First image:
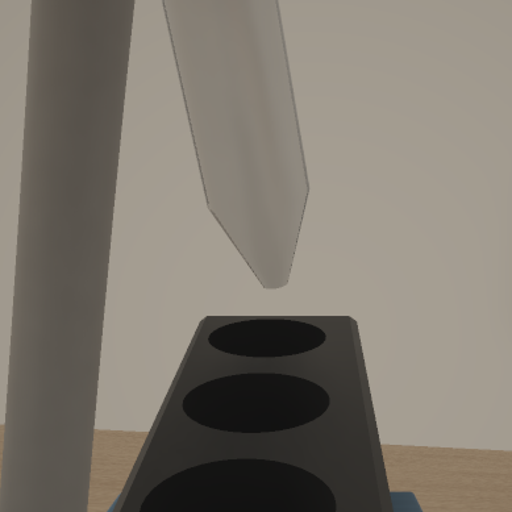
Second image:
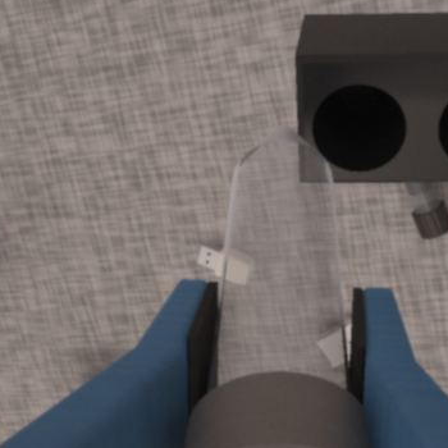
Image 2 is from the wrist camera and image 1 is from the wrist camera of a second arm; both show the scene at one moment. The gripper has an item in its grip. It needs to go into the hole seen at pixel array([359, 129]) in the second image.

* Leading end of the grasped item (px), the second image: (283, 135)
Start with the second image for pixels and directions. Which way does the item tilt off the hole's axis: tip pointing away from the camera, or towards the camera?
Towards
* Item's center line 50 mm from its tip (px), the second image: (281, 274)
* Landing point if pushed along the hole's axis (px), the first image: (276, 309)
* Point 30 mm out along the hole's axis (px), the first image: (264, 189)
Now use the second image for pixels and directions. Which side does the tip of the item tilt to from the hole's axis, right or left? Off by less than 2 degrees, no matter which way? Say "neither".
Left
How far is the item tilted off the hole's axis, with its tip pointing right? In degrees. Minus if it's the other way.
-4
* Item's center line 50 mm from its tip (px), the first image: (230, 52)
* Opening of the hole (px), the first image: (267, 336)
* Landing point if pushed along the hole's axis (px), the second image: (285, 126)
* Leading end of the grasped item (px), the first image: (275, 284)
